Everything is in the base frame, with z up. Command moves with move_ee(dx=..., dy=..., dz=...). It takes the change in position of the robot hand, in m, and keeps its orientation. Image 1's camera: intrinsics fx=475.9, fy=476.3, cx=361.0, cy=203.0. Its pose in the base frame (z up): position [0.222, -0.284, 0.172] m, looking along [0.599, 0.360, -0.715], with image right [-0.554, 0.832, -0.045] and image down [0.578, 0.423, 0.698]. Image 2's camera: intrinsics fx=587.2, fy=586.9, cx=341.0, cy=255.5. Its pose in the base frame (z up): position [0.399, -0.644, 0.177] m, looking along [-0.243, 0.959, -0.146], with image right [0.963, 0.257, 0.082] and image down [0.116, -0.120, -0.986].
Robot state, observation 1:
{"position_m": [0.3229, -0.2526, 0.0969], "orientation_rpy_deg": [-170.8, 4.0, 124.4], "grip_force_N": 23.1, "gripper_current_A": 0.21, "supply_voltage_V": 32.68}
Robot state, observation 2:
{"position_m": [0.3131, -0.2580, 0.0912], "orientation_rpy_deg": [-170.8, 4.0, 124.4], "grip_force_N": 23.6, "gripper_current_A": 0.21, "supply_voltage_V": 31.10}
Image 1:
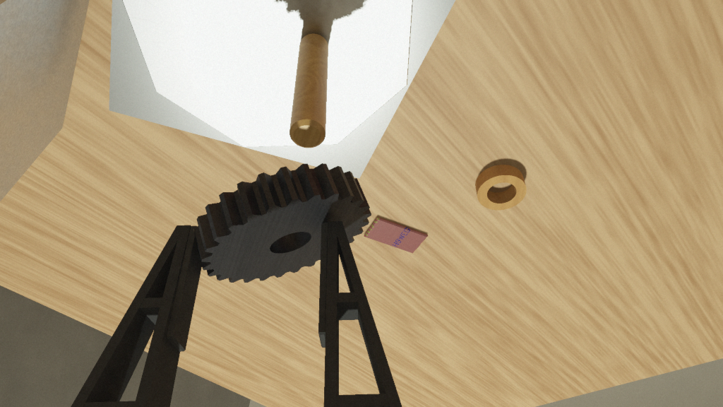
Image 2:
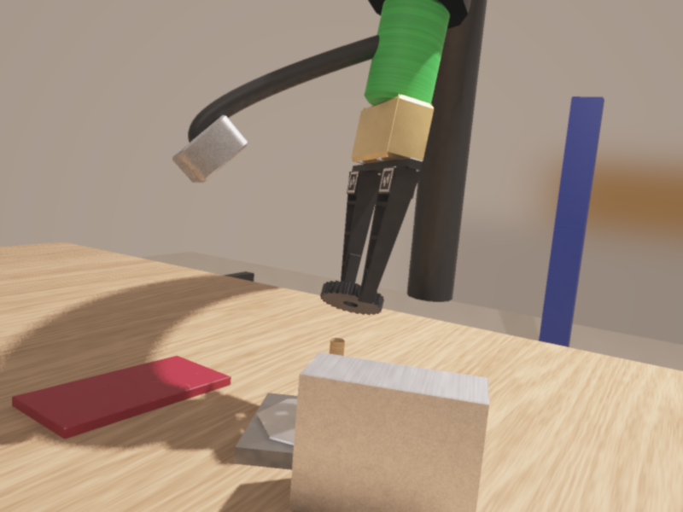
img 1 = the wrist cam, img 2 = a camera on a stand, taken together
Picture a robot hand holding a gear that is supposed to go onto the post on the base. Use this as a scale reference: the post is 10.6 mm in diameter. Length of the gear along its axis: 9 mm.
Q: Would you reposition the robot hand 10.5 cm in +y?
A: move_ee(dx=0.0000, dy=0.1050, dz=0.0000)
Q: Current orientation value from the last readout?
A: [-170.8, 4.0, 124.4]
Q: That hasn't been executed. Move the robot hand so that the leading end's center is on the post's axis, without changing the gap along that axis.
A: move_ee(dx=-0.0076, dy=0.0023, dz=-0.0003)
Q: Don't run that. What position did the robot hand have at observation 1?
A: [0.3229, -0.2526, 0.0969]
